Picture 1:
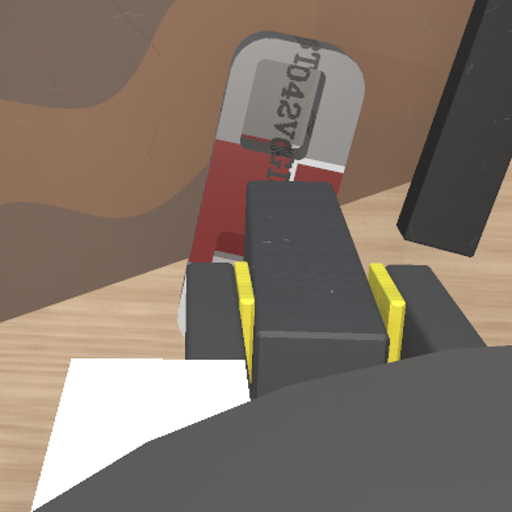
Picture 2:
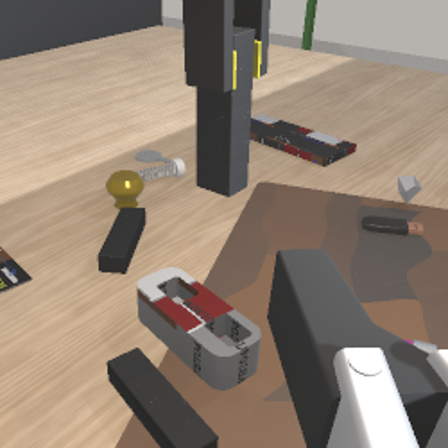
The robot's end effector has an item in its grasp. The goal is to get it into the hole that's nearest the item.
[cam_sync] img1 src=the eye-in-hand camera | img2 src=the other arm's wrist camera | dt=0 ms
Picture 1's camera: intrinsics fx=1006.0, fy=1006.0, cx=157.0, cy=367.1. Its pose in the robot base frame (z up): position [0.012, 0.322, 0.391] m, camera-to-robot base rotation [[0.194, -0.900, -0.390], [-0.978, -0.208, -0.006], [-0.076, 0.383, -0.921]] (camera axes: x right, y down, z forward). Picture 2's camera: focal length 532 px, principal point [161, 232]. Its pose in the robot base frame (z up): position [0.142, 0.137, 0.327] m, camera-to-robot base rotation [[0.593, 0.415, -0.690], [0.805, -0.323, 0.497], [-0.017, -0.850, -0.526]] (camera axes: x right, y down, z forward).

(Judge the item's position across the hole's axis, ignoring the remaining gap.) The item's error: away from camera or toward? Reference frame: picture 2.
Away from the camera.
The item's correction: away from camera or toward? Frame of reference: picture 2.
Toward the camera.
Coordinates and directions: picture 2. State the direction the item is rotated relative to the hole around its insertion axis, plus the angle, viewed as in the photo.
counterclockwise, 11°
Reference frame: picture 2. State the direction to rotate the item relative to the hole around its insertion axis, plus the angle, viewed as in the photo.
clockwise, 11°
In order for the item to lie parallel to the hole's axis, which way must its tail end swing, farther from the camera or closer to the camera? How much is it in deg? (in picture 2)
0 degrees
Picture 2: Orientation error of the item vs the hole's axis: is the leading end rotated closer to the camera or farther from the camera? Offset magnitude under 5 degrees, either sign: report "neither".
neither
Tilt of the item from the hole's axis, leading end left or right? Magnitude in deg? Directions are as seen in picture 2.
right, 1 degree
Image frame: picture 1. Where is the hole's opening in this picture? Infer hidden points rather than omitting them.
[282, 110]
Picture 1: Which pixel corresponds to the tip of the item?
[286, 235]
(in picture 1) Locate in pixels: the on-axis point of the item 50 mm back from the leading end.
[303, 336]
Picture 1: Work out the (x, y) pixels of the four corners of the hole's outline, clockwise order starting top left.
[258, 57], [327, 72], [304, 161], [238, 147]
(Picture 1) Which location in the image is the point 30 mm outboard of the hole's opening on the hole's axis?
[287, 129]
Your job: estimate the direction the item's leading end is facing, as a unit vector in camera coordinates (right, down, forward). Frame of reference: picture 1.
[0.07, -0.41, 0.91]
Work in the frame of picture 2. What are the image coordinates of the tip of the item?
[221, 186]
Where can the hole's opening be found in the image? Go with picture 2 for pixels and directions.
[227, 329]
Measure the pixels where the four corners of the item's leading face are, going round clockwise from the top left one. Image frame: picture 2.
[197, 186], [215, 176], [246, 187], [229, 197]
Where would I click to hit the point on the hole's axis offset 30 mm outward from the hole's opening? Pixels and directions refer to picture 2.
[230, 287]
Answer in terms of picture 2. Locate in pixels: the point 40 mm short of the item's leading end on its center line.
[223, 109]
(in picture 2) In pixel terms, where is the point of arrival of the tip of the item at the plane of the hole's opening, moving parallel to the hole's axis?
[215, 319]
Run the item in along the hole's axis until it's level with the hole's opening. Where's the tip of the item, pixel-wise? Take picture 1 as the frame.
[272, 150]
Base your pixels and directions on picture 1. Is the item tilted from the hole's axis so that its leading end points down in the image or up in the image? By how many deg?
up, 1 degree
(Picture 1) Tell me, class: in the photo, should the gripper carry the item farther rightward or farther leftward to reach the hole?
It should carry it farther rightward.
